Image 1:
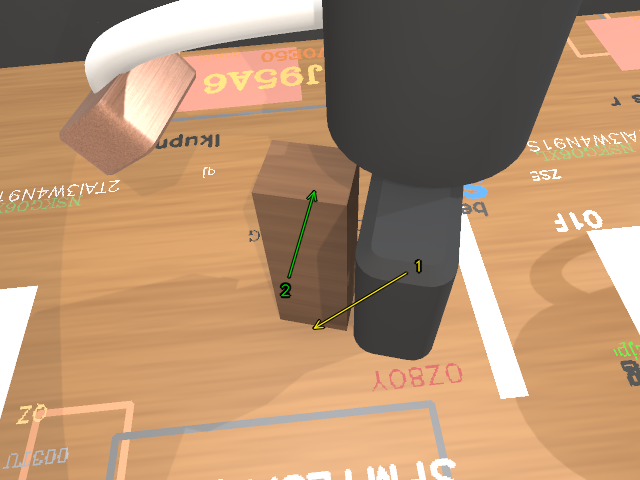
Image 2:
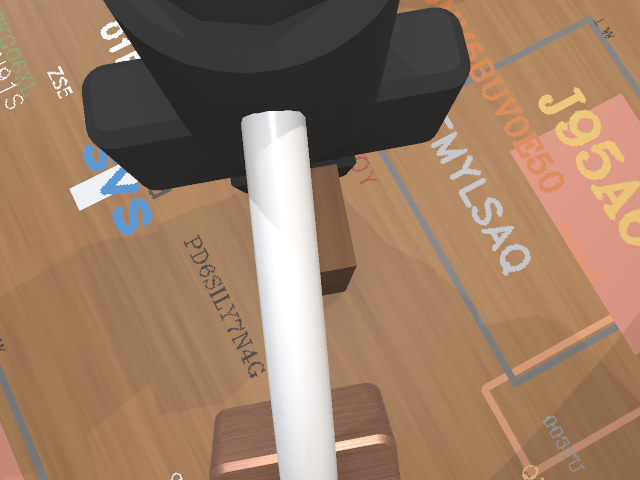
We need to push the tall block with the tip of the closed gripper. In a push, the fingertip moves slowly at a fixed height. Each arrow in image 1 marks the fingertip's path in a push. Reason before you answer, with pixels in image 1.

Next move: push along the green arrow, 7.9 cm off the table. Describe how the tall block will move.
Center of mass: [314, 247]
Path: [289, 277] to [314, 191]
The push is 7.9 cm up, and the edge of the base is 1.4 cm past the center of mass.
Tipping takes table friction over about 0.2, and most tables have more.
Answer: It starts to tip over.
